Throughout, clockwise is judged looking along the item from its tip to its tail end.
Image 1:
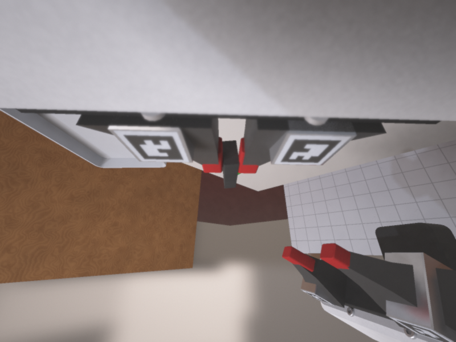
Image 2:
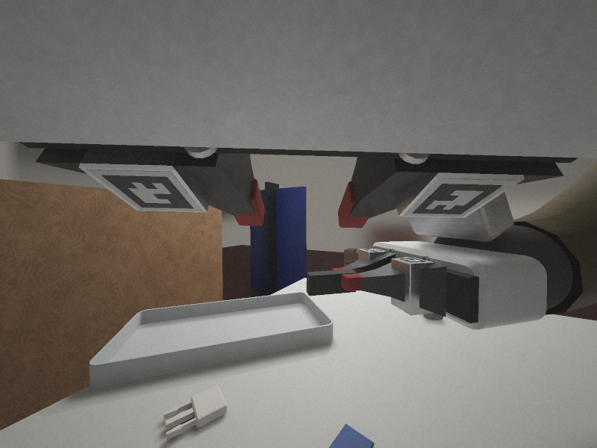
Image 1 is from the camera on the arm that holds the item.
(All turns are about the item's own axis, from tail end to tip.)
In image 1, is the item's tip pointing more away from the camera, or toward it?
away
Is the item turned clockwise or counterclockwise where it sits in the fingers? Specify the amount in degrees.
7 deg clockwise
